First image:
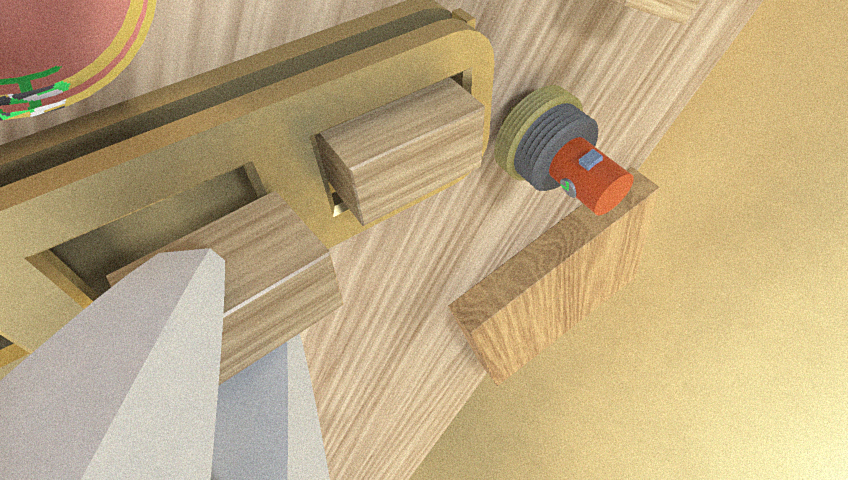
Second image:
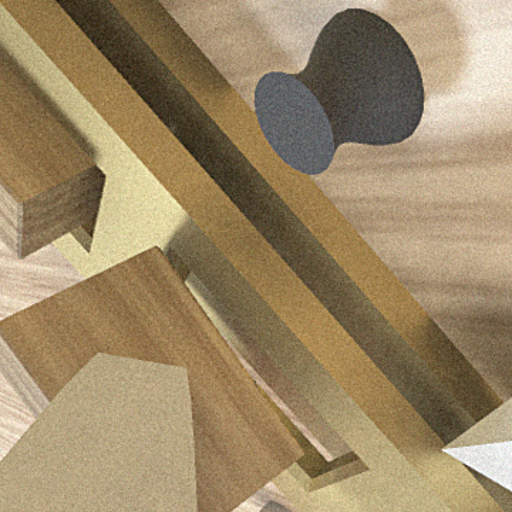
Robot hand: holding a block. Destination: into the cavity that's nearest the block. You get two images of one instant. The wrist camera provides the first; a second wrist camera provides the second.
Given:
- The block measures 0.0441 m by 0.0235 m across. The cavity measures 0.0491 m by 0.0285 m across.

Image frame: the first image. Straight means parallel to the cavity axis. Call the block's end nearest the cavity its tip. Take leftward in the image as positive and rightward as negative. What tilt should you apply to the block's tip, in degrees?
-6°
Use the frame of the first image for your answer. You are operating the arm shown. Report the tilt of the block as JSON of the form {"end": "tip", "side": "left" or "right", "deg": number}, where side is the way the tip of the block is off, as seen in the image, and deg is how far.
{"end": "tip", "side": "left", "deg": 6}
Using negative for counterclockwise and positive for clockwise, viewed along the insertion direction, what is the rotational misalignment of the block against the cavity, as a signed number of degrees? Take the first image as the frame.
+3°
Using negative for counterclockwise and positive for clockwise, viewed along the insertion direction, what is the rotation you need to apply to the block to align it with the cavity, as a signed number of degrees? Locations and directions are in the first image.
-3°
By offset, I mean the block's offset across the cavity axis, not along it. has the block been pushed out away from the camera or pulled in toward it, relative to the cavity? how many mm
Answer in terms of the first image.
pushed out away from the camera, 4 mm
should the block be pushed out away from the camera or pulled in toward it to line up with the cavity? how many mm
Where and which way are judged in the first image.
pulled in toward the camera, 4 mm
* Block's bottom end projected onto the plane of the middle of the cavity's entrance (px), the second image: [232, 353]
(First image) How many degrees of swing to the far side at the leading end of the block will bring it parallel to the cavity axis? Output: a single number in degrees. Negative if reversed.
-1
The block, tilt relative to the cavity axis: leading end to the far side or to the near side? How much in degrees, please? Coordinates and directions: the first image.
Far side, 1°
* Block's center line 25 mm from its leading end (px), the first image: [254, 319]
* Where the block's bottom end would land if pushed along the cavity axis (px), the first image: [207, 247]
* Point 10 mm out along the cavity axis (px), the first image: [187, 273]
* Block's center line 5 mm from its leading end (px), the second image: [193, 380]
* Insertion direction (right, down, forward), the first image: [-0.55, -0.65, 0.53]
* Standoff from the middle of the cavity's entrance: 4 mm
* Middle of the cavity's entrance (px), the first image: [176, 247]
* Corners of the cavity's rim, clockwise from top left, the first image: [39, 259], [247, 169], [279, 238], [110, 320]
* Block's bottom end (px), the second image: [215, 366]
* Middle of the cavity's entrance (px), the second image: [247, 384]
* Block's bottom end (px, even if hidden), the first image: [212, 257]
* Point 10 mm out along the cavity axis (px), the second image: [208, 416]
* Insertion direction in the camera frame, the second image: [0.59, -0.59, 0.56]
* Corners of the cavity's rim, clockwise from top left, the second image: [175, 259], [358, 463], [305, 485], [149, 315]
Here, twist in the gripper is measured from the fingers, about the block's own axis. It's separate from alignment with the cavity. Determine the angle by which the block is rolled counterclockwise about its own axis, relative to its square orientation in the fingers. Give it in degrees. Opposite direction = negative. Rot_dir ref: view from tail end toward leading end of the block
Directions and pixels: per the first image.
-16
